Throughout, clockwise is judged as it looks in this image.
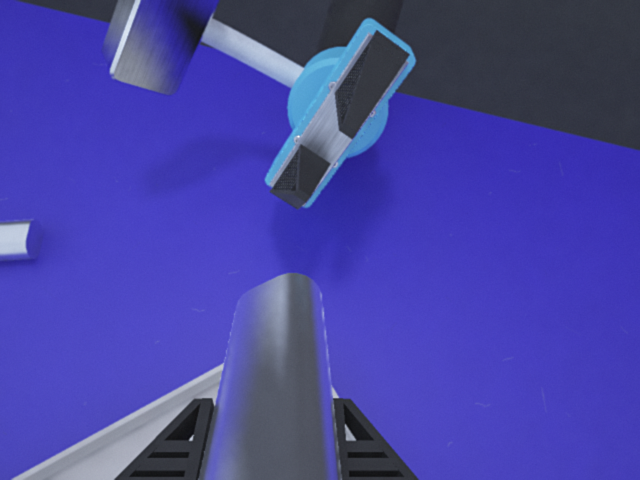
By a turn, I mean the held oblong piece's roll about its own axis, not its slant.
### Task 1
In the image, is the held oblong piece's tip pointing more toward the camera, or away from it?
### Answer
Away
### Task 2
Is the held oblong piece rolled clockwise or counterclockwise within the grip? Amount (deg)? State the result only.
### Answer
27° counterclockwise
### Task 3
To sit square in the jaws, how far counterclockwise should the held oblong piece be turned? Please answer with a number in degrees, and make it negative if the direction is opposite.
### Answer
-27
